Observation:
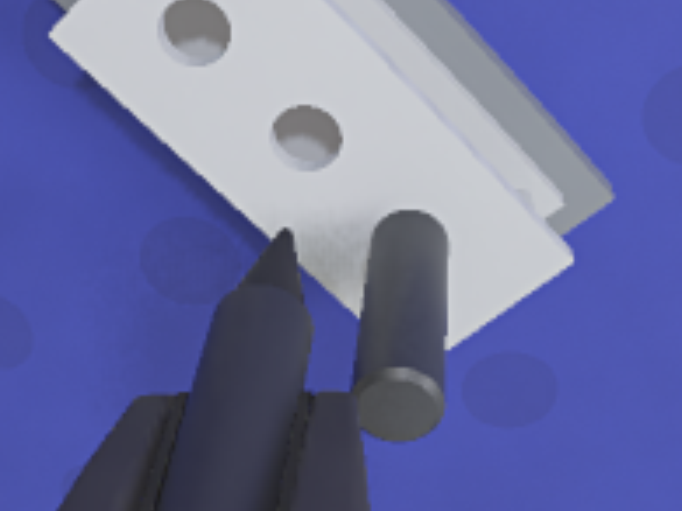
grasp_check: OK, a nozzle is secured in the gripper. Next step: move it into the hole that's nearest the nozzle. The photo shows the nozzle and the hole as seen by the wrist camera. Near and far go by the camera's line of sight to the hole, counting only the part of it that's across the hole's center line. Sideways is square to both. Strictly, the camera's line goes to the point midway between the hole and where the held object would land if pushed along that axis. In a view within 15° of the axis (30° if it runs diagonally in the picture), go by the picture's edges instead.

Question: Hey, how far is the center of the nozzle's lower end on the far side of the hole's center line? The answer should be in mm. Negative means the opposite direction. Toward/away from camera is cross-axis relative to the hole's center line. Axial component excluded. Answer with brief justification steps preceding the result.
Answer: Tip at x=285, y=234, hole at x=305, y=138
Gap along the axis ≈ 22.8 mm
Pushed straight in, it lands at x=307, y=158
Its miss has a component of 17.9 px away from the camera
Scale that way ≈ 6.07 px/mm
Offset = 17.9 / 6.07 = 2.9 mm
Answer: 2.9
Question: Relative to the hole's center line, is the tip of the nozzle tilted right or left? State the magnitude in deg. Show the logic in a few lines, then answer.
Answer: Tip at x=285, y=234
30 mm back along its center line: x=249, y=382
If it were straight, that would be at x=248, y=374
The difference has a component of 2.7 px right
At about 9.2 px/mm, that's 2.7 / 9.2 = 0.3 mm
Its rear end leans asin(0.3 / 30) = 1° that way, so its tip points left
Answer: 1° left
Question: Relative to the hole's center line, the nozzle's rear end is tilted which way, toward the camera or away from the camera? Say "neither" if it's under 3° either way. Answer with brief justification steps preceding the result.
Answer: Tip at x=285, y=234
30 mm back along its center line: x=249, y=382
If it were straight, that would be at x=248, y=374
The difference has a component of 7.0 px away from the camera
At about 7.23 px/mm, that's 7.0 / 7.23 = 1.0 mm
Its rear end leans asin(1.0 / 30) = 2° that way, so its tip points toward the camera
Answer: neither
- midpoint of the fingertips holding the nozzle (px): x=246, y=405
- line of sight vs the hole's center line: 26°
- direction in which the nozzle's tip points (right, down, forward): [-0.03, -0.66, 0.75]
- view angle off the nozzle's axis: 33°
